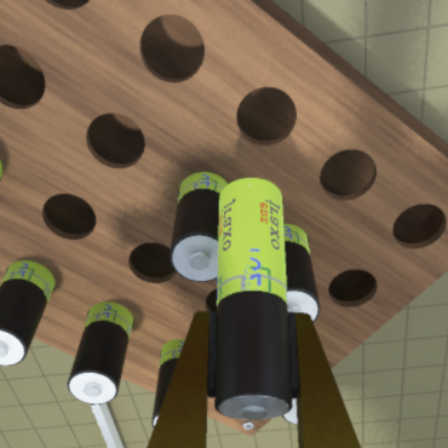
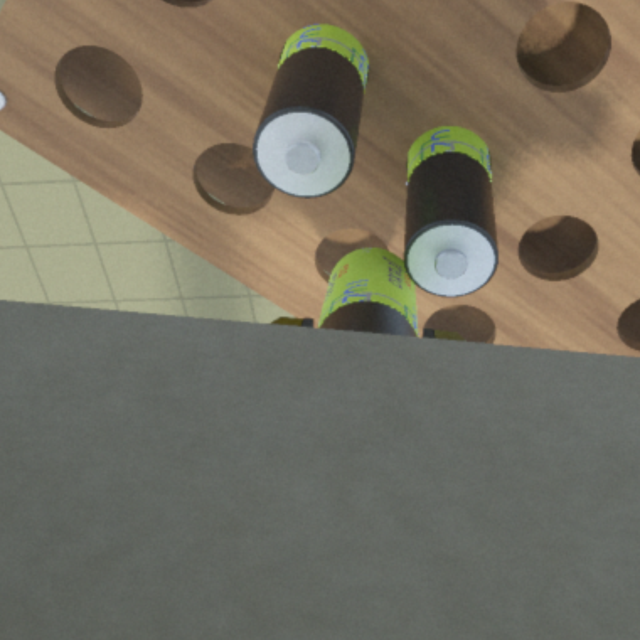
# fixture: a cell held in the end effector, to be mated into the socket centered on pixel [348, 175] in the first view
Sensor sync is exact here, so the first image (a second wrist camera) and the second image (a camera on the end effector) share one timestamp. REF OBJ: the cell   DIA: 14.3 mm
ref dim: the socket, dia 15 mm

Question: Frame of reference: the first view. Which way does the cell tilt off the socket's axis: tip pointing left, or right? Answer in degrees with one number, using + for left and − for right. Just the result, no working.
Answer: -6
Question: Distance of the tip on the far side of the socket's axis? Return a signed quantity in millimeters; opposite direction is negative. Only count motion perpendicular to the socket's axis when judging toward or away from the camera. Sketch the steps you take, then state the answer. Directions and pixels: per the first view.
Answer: The first view: tip at [250, 198], socket at [348, 175]
The second view: tip at [371, 288], socket at [233, 180]
Let g be the gap along the axis, d the offset away from the first view's camera, and s the offset to the right in the first view
s ≈ -24.2 mm
In the first view it looks -3.3 mm out along the axis: 0.48 g + 0.86 d + 0.14 s = -3.3
In the second view it looks 8.9 mm out along the axis: 0.53 g - 0.7 d + 0.47 s = 8.9
Solving: g = 22.1 mm, d = -12.2 mm
Answer: -12.2
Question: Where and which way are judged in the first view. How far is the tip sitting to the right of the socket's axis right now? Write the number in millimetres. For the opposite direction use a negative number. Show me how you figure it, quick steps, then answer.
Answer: Tip at [250, 198], socket at [348, 175]
Gap along the axis ≈ 22.0 mm
Pushed straight in, it lands at [248, 156]
Its miss has a component of 93.5 px left
Scale that way ≈ 3.86 px/mm
Offset = 93.5 / 3.86 = 24.2 mm
Answer: -24.2
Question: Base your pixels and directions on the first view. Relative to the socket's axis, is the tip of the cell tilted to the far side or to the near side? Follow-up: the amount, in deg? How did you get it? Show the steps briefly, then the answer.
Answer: If it were straight, the cell would be seen about 29° from end-on
It's seen about 49° from end-on
Its back end leans 49 - 29 = 20° to the far side, so its tip points to the near side
Answer: near side, 20°
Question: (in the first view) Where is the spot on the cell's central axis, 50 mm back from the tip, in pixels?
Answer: [253, 408]
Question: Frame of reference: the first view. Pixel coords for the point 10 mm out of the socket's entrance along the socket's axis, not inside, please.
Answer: [354, 193]
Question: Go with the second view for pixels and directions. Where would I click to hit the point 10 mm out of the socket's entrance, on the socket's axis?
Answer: [223, 209]
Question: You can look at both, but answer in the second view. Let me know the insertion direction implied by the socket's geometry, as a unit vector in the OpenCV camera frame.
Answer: [0.06, -0.63, 0.77]
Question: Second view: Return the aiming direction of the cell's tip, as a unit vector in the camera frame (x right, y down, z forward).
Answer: [0.03, -0.32, 0.95]
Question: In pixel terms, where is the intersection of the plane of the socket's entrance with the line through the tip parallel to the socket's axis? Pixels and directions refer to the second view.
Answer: [378, 217]
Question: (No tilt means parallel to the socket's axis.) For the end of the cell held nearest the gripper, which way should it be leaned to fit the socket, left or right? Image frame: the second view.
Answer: right
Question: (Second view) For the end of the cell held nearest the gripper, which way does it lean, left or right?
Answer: left
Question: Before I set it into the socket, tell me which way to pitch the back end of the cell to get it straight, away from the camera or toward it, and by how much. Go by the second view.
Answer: Away from the camera by 20°
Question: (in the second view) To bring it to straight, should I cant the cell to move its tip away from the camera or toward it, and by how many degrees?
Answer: Tip toward the camera, 20°
